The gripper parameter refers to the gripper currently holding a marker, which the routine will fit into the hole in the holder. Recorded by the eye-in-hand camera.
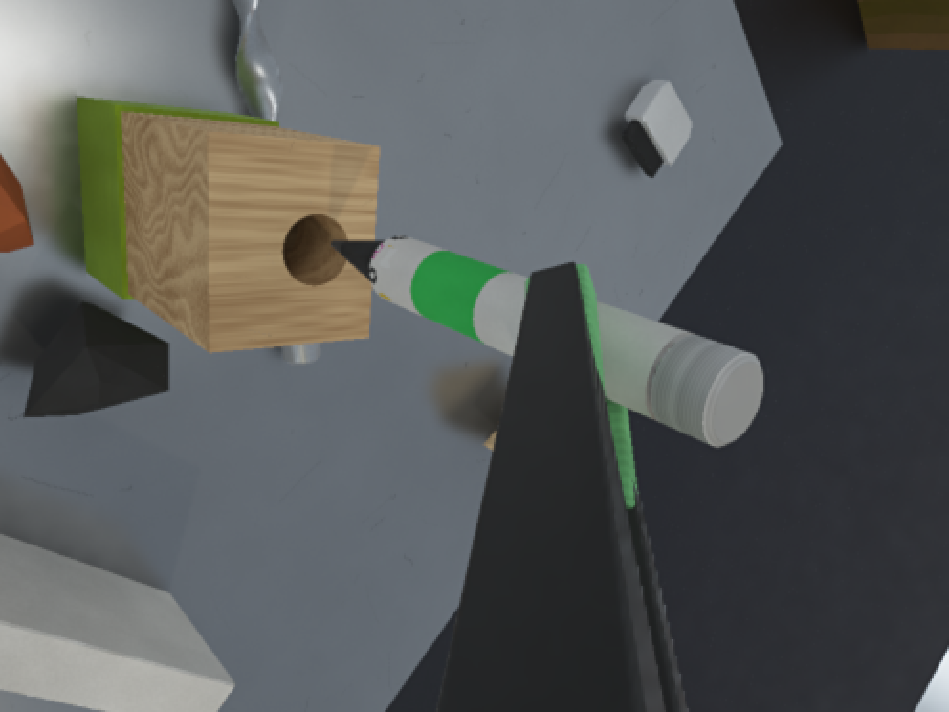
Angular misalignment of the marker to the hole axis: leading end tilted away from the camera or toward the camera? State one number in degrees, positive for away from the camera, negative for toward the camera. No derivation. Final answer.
-1

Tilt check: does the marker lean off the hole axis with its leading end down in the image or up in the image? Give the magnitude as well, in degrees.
0°

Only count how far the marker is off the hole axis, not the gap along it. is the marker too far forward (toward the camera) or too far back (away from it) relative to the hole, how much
too far back, 1.6 mm

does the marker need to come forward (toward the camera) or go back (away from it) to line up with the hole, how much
forward, 1.6 mm
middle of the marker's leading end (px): (333, 243)
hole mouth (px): (316, 250)
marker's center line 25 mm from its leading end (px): (396, 268)
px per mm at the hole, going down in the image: 4.5
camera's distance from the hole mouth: 18.6 cm
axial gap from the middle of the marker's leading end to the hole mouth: 2.9 mm
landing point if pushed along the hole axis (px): (327, 241)
